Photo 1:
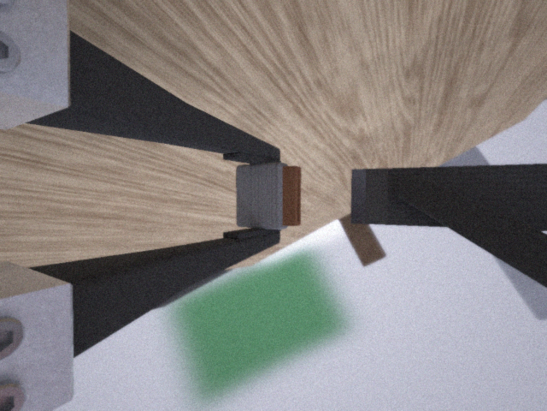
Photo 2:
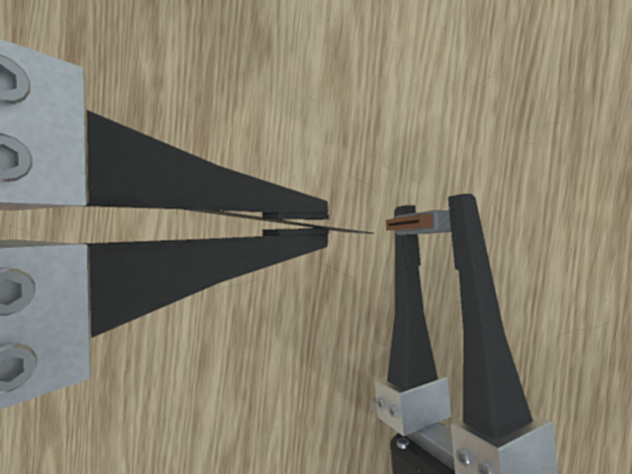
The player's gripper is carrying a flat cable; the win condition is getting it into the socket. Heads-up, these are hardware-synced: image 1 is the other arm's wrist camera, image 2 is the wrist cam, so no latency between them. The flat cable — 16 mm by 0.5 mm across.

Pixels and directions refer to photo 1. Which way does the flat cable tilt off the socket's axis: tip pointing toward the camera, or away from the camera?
Toward
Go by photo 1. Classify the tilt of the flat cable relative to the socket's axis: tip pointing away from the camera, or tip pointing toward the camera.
Toward
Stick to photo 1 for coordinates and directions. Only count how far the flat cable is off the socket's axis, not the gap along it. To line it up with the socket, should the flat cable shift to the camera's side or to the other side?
the other side
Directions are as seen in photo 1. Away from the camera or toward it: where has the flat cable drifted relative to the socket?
Toward it
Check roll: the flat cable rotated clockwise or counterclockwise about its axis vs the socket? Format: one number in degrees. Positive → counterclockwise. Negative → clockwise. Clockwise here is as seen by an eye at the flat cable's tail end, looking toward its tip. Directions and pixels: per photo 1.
-5
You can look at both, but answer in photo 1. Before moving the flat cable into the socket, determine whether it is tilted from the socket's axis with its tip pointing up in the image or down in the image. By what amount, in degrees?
0 deg
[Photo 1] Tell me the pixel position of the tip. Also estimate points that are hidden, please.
(351, 196)
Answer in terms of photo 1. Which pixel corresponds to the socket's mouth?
(298, 196)
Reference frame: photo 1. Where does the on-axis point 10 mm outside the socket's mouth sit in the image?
(327, 196)
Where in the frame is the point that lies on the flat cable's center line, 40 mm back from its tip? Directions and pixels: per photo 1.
(522, 197)
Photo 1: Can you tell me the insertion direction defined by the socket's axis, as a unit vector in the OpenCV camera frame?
[-0.87, -0.01, 0.50]
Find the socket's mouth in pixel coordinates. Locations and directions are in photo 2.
(402, 223)
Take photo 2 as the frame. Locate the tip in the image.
(360, 232)
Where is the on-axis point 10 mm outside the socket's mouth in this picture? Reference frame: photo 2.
(379, 223)
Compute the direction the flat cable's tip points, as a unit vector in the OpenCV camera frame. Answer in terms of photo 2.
[0.90, 0.12, 0.42]
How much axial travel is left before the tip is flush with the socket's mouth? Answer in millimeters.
18.4 mm
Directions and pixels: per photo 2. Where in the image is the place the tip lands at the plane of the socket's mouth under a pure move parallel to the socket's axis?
(402, 232)
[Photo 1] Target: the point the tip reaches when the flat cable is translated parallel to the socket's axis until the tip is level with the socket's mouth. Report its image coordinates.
(294, 196)
